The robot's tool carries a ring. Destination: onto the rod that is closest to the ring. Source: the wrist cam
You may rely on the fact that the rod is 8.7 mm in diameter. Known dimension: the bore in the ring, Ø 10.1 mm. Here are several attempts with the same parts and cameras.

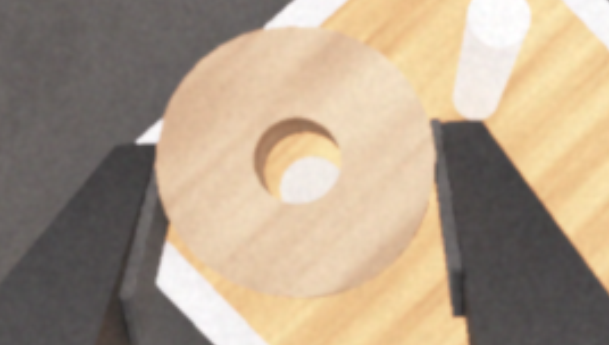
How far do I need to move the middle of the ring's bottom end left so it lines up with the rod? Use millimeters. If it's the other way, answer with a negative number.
0.4
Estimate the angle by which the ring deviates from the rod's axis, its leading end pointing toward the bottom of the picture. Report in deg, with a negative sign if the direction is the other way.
0
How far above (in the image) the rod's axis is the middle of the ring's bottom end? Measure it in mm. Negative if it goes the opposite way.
0.3
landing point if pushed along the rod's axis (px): (315, 186)
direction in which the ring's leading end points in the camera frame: [-0.12, 0.08, 0.99]
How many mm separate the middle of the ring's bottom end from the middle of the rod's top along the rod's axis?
Hard to tell from nearly end-on: probably 7 to 26 mm. A side view would help.

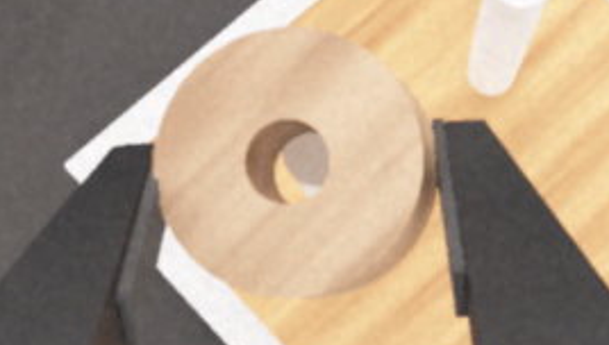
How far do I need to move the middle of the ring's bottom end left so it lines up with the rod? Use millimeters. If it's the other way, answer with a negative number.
0.0
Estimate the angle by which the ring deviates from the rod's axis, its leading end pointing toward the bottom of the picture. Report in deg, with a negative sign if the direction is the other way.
-1
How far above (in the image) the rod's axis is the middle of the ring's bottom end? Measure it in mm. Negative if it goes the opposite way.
-2.9
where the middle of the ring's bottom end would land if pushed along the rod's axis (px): (316, 174)
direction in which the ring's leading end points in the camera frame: [0.06, 0.06, 1.00]
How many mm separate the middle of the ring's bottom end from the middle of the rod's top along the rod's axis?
Hard to tell from nearly end-on: probably 0 to 12 mm. A side view would help.

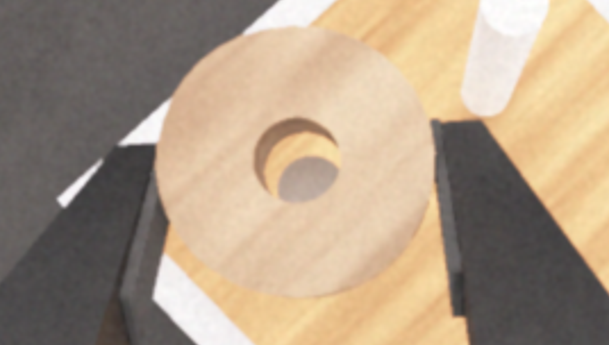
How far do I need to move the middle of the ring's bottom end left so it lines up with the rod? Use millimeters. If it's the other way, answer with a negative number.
-0.7
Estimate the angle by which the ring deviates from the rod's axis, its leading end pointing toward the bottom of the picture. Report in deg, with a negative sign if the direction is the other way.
0
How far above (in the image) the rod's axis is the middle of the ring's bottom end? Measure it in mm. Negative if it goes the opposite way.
1.9
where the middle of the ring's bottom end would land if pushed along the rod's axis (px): (306, 174)
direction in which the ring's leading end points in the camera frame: [-0.12, 0.08, 0.99]
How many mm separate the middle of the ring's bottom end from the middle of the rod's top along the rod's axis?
Hard to tell from nearly end-on: probably 0 to 10 mm. A side view would help.

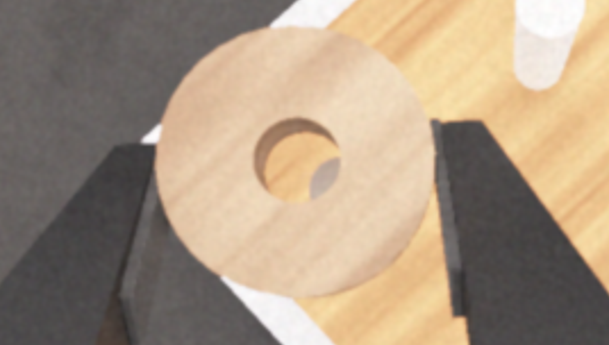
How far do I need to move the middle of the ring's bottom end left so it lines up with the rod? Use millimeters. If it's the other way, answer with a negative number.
-4.4
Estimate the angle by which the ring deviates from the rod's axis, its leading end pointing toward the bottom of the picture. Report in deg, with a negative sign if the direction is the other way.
5
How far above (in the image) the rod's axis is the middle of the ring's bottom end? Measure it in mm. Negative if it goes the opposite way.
2.1
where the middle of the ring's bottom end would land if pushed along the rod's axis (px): (308, 173)
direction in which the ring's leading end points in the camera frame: [-0.12, 0.08, 0.99]
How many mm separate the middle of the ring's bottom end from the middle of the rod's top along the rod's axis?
Hard to tell from nearly end-on: probably 0 to 11 mm. A side view would help.

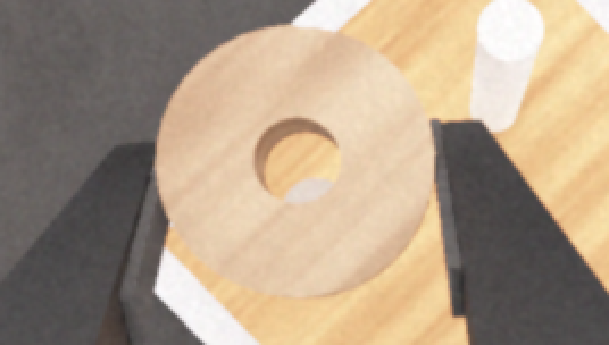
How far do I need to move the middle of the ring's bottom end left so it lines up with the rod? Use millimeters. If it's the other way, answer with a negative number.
-0.4
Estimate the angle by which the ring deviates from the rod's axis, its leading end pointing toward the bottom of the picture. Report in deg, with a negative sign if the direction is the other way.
0
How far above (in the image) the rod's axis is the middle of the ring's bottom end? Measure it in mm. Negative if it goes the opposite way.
4.1
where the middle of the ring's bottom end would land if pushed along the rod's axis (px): (312, 180)
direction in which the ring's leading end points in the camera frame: [-0.12, 0.08, 0.99]
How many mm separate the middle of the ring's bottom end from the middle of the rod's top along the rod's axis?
Hard to tell from nearly end-on: probably 0 to 18 mm. A side view would help.

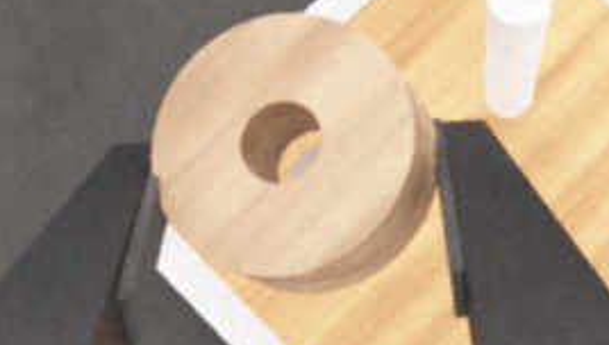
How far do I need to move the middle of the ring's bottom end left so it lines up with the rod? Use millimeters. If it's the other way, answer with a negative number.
0.0
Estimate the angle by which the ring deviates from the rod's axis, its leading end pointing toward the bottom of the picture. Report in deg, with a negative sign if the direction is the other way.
6
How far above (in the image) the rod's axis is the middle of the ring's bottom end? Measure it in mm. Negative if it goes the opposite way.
0.0
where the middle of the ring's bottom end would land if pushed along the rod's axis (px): (322, 176)
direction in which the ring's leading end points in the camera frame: [0.15, 0.21, 0.97]
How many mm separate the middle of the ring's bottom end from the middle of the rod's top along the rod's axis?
Hard to tell from nearly end-on: probably 0 to 15 mm. A side view would help.

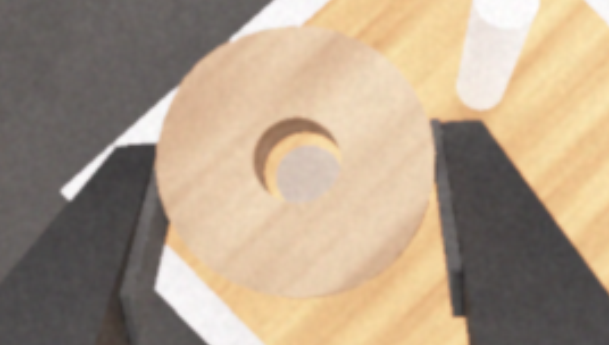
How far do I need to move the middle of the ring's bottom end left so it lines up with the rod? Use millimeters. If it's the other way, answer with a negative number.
0.0
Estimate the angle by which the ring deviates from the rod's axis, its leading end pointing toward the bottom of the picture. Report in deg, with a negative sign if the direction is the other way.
0
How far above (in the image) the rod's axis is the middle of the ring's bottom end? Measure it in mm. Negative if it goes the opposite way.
0.0
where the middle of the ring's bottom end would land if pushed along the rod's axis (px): (309, 177)
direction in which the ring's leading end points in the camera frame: [-0.12, 0.08, 0.99]
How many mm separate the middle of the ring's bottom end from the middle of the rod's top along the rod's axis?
Hard to tell from nearly end-on: probably 0 to 15 mm. A side view would help.

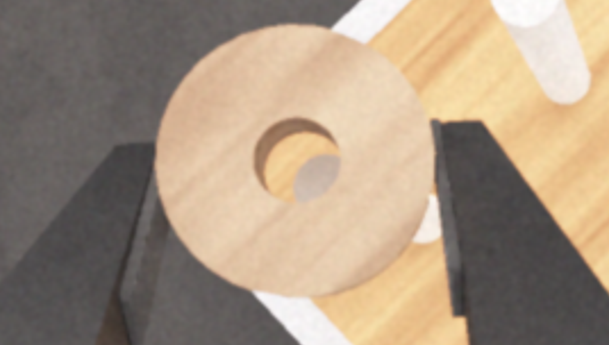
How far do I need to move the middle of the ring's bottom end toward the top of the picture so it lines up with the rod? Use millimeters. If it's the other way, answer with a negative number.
-0.9
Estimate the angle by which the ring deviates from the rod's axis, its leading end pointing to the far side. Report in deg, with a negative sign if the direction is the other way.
11
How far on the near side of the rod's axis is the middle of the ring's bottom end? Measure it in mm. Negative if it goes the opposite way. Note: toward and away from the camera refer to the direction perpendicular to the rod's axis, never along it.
-2.0
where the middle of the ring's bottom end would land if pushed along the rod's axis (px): (314, 175)
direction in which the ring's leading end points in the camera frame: [-0.12, 0.08, 0.99]
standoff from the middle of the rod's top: 3.9 mm
